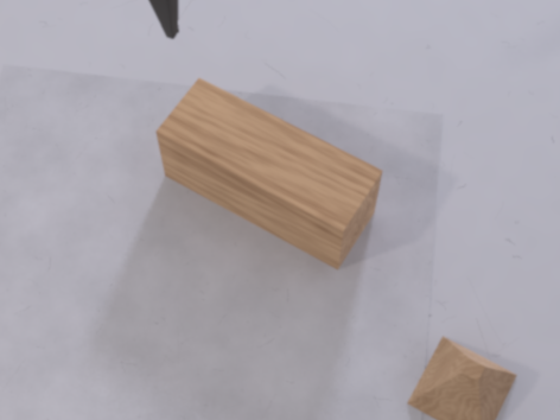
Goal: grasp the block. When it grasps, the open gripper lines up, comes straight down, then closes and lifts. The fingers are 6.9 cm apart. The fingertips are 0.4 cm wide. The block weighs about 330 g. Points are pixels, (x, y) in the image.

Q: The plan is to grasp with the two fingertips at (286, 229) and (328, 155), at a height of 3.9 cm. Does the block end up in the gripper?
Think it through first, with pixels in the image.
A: Way in: clear.
The fingers overlap it by 2.3 cm from their tips.
Width at the pads: 5.6 cm
Once gripped, the pads press on it about 5° from head-on.
Weight: about 330 g
Center of mass: (268, 173), 3.5 cm horizontally from the middle of where it's gripped
The pads can hold that.
Answer: Yes.
